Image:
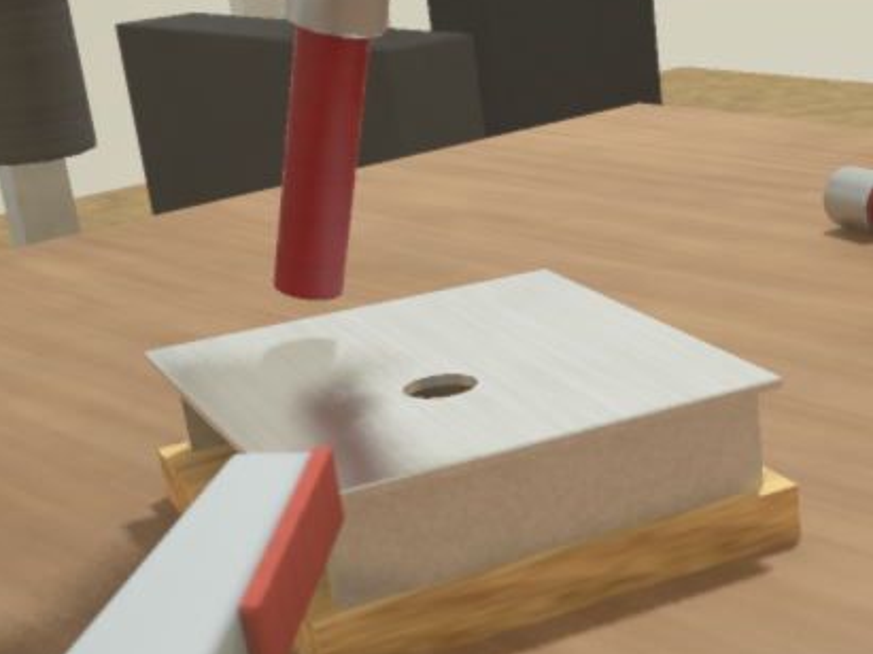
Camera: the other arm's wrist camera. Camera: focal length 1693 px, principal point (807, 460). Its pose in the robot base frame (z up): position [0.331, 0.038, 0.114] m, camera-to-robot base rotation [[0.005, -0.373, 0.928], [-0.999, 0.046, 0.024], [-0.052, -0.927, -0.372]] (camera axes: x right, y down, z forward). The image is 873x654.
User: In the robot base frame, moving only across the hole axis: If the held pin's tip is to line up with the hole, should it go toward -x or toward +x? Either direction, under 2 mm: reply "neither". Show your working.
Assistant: Move to the right ≈ 18.6 mm, along [0.28, -0.96, 0.00]
Move further from the camera ≈ -34.7 mm, along [0.96, 0.28, 0.00]
x: 18.6 × 0.28 + -34.7 × 0.96 = -28.1 mm
Final answer: -x
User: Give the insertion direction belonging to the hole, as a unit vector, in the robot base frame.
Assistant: [0.00, 0.00, -1.00]
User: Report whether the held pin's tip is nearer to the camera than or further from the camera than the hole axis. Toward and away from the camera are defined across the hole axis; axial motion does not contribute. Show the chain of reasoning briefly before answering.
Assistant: Tip at (308, 287), hole at (440, 386)
Gap along the axis ≈ 9.6 mm
Pushed straight in, it lands at (317, 340)
Its miss has a component of 61.4 px further from the camera
Scale that way ≈ 1.77 px/mm
Offset = 61.4 / 1.77 = 34.7 mm
Final answer: Further
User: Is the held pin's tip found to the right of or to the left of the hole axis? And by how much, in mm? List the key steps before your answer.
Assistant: Tip at (308, 287), hole at (440, 386)
Gap along the axis ≈ 9.6 mm
Pushed straight in, it lands at (317, 340)
Its miss has a component of 114.6 px to the left
Scale that way ≈ 6.16 px/mm
Offset = 114.6 / 6.16 = 18.6 mm
Final answer: 18.6 mm left
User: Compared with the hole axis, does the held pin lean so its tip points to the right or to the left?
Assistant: Left
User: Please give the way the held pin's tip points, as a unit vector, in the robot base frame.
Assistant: [0.05, 0.26, -0.96]
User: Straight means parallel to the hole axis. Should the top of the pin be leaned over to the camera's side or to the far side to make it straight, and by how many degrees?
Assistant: To the far side, 7 degrees.
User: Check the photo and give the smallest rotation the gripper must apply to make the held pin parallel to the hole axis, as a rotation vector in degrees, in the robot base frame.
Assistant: [-15, 3, 0]
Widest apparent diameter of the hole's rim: 76 px
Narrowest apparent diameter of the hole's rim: 23 px
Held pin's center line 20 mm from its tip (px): (319, 177)
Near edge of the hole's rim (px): (443, 397)
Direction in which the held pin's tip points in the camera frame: [-0.21, 0.88, 0.41]
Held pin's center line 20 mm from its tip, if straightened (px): (289, 172)
